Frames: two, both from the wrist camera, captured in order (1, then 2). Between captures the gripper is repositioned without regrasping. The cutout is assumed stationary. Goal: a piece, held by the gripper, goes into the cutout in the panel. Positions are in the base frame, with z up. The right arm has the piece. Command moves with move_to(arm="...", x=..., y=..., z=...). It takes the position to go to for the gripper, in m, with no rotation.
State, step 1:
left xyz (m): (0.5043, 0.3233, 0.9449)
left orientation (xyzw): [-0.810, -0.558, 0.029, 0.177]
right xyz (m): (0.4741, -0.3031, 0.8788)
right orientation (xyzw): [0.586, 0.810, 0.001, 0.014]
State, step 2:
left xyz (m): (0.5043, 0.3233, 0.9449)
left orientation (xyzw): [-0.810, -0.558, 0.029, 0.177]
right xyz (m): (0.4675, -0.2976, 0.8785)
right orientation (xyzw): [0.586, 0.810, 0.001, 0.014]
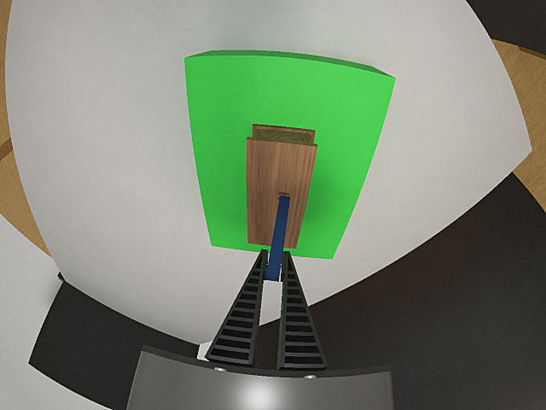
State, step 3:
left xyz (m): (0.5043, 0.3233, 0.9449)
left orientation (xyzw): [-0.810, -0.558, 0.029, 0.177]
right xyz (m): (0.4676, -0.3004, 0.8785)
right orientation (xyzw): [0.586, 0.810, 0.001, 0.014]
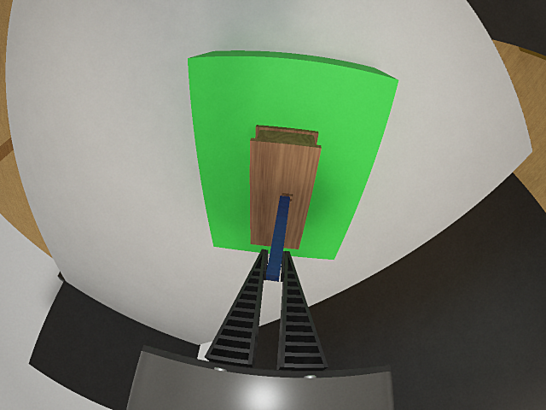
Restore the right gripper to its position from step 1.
move_to(arm="right", x=0.4741, y=-0.3031, z=0.8788)

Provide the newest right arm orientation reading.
[0.586, 0.810, 0.001, 0.014]

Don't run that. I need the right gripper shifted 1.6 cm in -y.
move_to(arm="right", x=0.4676, y=-0.3164, z=0.8785)

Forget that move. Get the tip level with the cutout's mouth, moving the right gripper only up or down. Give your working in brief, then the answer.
Now at (0.4676, -0.3004, 0.8785)
Move by (0.0000, 0.0000, -0.0039)
x: 0.4676 + 0.0000 = 0.4676
y: -0.3004 + 0.0000 = -0.3004
z: 0.8785 - 0.0039 = 0.8746
Final answer: move_to(arm="right", x=0.4676, y=-0.3004, z=0.8746)
